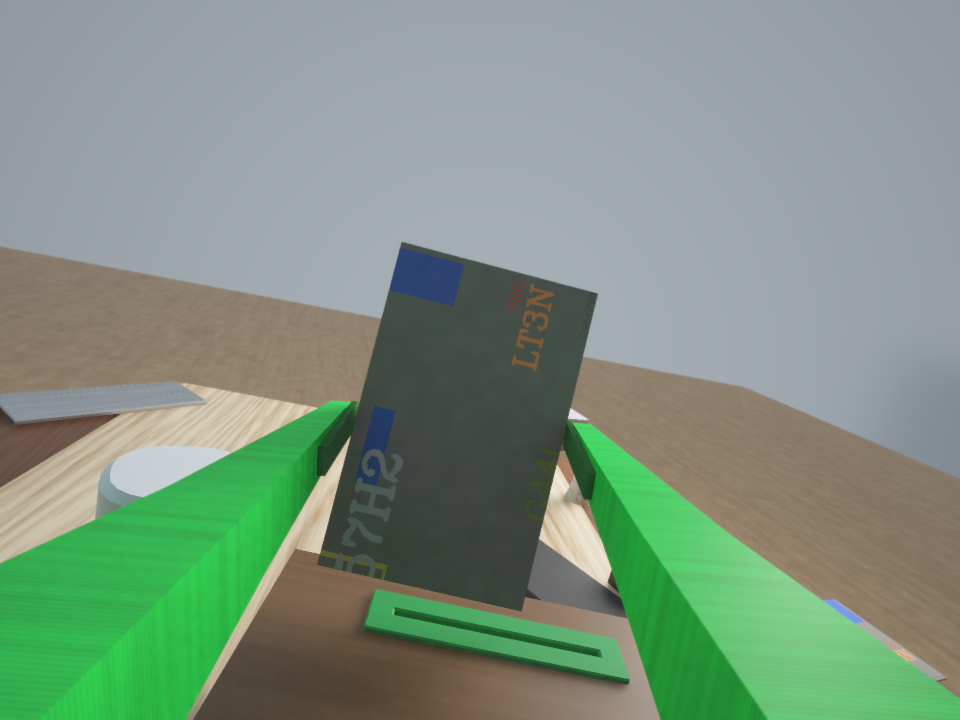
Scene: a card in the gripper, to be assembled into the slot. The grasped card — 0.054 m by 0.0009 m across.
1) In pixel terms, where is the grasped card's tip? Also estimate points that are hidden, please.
(420, 588)

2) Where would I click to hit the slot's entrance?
(498, 632)

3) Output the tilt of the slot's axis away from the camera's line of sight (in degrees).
53°

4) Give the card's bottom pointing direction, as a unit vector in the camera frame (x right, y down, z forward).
[-0.24, 0.97, -0.05]

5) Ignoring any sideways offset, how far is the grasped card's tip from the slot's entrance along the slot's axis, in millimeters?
7.3 mm

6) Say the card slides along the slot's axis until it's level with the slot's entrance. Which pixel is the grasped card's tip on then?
(414, 612)

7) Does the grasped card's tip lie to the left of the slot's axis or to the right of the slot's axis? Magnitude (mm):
left, 22.3 mm

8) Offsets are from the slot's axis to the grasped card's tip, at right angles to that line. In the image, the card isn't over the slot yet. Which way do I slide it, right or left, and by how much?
Right, 22.3 mm

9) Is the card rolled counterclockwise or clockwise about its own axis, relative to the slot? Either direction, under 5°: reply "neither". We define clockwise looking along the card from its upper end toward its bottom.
neither

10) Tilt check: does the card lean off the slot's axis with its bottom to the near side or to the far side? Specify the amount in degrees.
near side, 14°

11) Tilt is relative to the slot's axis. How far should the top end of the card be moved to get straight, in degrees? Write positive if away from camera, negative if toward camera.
-14°
